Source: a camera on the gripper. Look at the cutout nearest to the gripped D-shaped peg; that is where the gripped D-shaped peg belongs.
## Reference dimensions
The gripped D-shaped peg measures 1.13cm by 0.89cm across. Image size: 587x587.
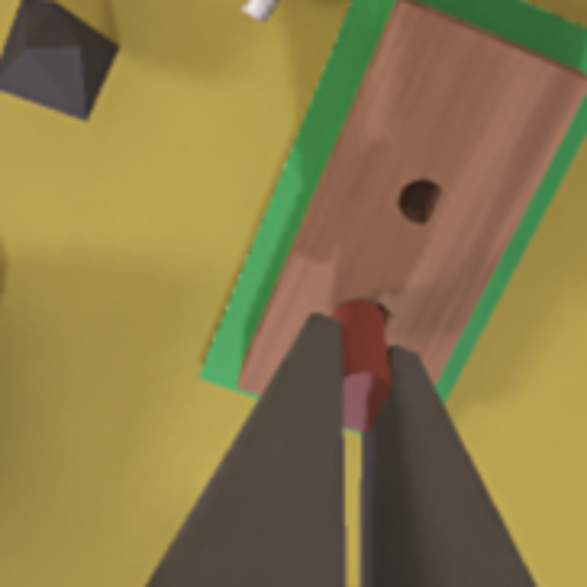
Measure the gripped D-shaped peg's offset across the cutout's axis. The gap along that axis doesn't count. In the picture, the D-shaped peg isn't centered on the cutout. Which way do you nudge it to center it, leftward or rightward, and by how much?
Rightward, 1.1 mm

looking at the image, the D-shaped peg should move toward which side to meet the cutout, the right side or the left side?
the right side

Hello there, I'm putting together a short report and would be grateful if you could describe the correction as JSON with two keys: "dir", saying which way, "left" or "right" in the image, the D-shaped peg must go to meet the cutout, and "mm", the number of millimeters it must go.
{"dir": "right", "mm": 1.1}

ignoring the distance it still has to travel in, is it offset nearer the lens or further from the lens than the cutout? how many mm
nearer the lens, 2.3 mm

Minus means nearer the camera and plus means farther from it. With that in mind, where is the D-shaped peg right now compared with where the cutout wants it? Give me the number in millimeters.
-2.3 mm
